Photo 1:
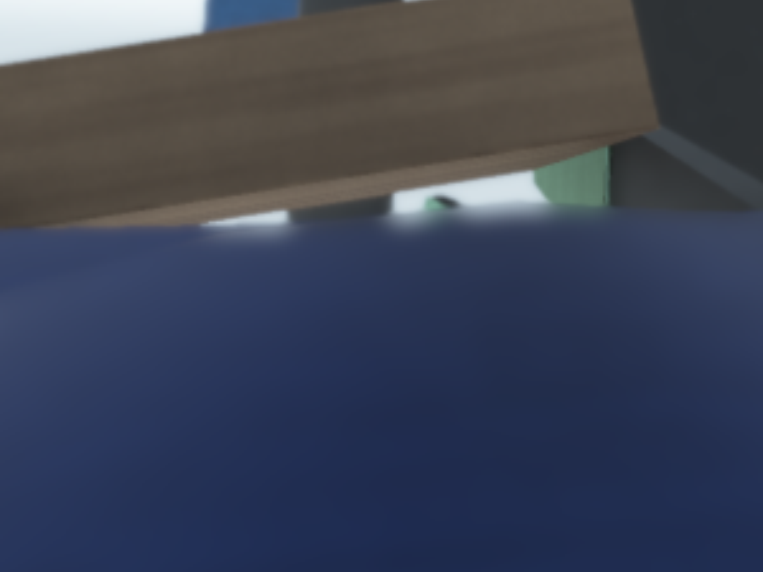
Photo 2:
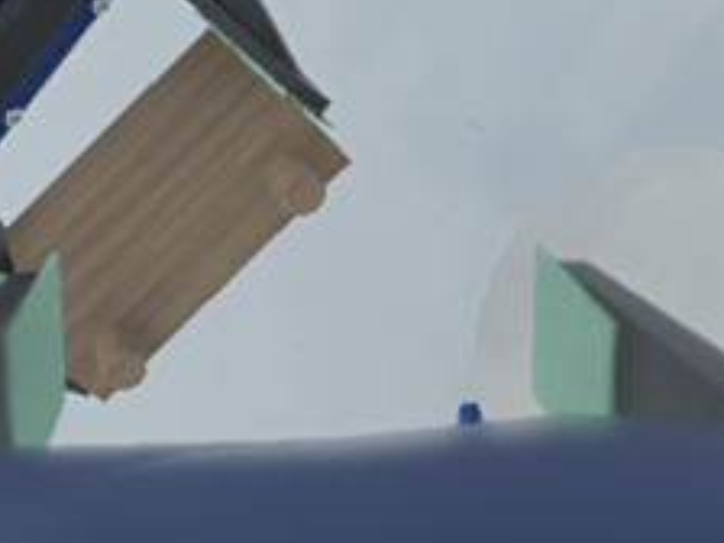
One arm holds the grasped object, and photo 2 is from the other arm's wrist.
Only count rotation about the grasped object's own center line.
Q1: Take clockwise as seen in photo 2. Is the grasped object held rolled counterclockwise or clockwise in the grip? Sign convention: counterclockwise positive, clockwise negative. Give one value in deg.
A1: -8
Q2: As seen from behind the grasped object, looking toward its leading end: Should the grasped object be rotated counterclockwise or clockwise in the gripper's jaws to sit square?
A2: Clockwise
